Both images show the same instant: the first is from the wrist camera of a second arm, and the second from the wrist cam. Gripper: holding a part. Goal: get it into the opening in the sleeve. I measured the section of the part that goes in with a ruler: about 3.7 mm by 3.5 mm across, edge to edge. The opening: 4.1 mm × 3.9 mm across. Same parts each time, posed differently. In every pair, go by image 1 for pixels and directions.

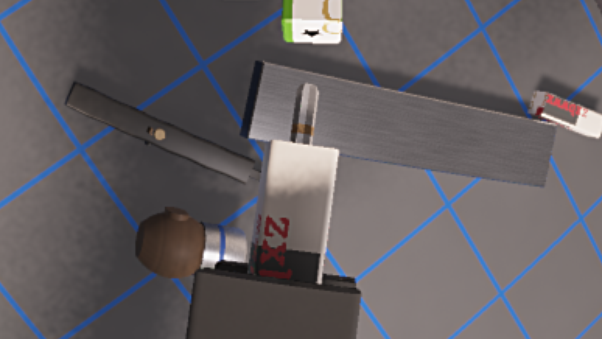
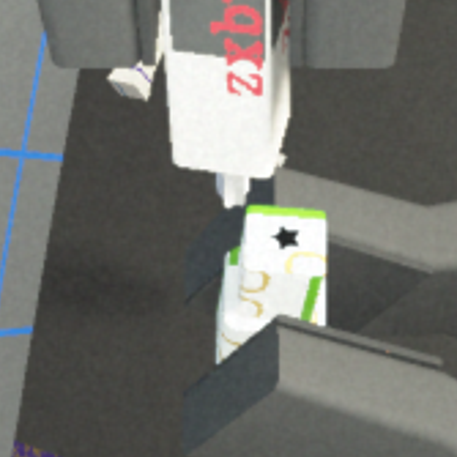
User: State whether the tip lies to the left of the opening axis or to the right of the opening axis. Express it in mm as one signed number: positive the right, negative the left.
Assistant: -0.1
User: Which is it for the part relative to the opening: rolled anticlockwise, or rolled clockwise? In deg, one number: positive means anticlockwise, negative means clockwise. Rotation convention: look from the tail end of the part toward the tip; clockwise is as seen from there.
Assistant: -11
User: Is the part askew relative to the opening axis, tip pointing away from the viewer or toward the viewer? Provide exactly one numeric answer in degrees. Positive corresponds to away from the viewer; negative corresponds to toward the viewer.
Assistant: -7
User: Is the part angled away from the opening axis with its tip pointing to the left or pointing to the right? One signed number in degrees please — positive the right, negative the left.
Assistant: +6
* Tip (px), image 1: (309, 84)

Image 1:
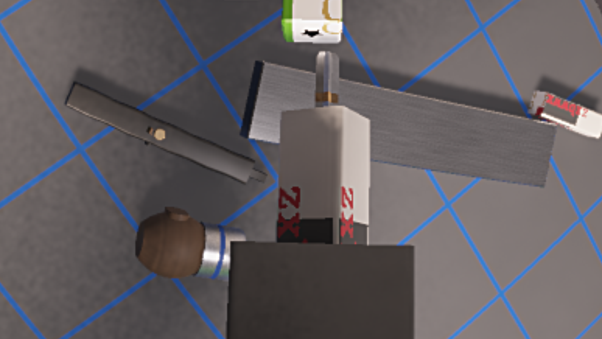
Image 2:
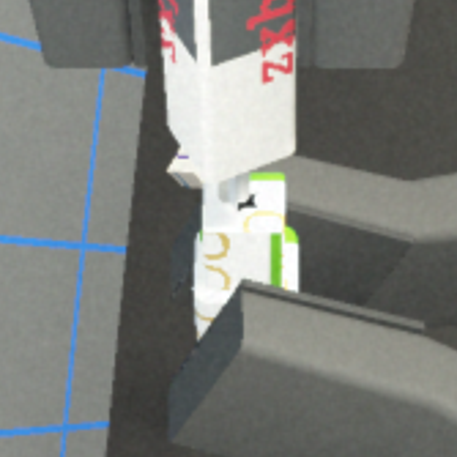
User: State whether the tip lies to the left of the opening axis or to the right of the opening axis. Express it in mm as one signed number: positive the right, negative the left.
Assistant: +2.6
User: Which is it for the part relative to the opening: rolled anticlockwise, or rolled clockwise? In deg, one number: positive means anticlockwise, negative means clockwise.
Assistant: +28
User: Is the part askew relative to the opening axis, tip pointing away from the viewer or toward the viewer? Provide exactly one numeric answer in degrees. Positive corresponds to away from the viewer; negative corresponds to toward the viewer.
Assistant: 0
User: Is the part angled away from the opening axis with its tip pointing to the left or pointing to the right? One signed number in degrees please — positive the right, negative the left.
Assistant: 0
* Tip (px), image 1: (327, 53)

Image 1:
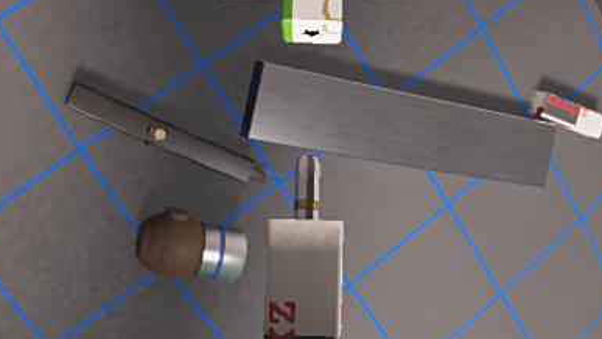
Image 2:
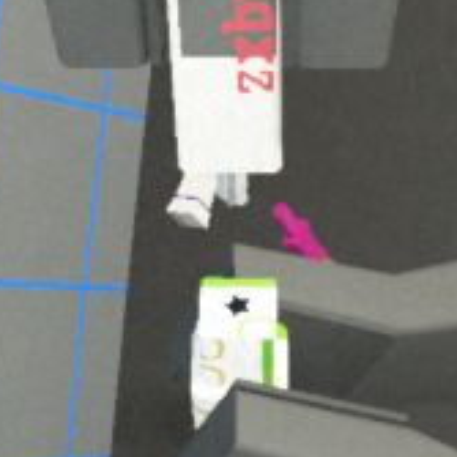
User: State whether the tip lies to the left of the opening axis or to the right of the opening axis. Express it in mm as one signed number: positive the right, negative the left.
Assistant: 0.0
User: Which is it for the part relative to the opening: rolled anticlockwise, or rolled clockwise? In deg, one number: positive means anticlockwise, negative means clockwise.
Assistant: 0
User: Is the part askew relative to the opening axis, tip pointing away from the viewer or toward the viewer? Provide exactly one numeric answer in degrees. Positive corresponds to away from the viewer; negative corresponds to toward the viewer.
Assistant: 0
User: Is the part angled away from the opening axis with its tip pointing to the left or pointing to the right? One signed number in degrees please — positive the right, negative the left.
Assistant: 0
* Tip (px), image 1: (307, 156)

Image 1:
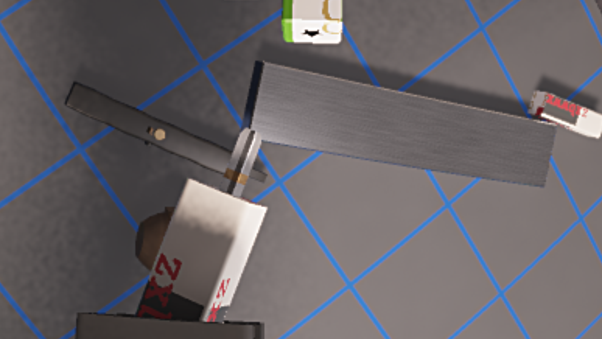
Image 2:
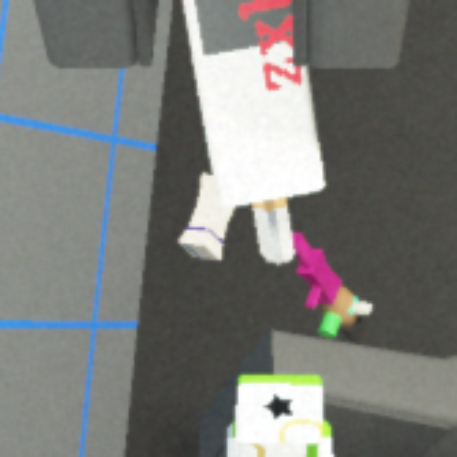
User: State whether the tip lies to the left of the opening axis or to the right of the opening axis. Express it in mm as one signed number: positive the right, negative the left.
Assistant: -8.5
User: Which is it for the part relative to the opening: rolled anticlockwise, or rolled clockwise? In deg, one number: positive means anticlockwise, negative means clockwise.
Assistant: +9
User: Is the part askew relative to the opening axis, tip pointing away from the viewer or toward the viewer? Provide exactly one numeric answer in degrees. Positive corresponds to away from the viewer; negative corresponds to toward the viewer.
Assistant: -9
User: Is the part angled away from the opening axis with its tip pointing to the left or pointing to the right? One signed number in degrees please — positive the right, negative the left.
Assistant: +19
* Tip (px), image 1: (252, 130)

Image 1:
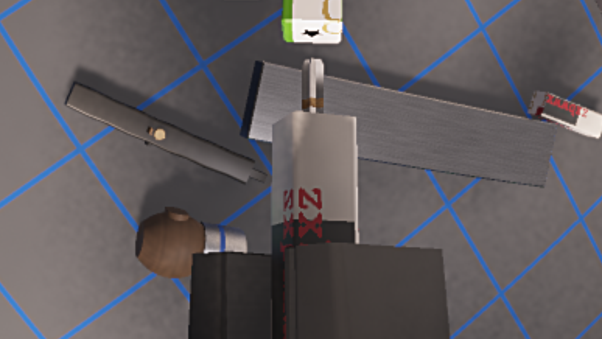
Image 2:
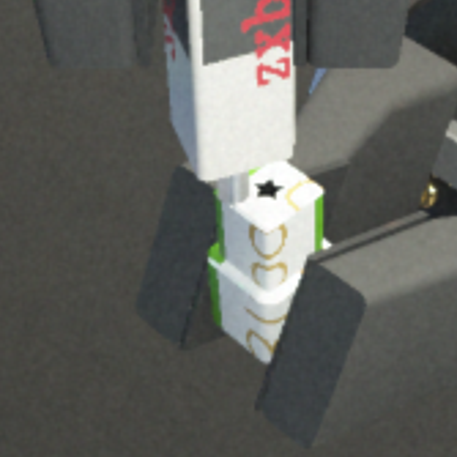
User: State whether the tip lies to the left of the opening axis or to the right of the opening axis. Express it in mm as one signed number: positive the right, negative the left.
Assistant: +0.4
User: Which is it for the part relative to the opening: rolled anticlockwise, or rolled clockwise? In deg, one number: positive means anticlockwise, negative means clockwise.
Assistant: -23
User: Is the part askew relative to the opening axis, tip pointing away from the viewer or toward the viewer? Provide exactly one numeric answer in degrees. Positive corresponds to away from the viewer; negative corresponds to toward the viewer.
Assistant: 0
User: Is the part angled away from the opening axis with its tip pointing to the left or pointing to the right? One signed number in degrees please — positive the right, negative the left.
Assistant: -2
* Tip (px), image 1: (313, 60)
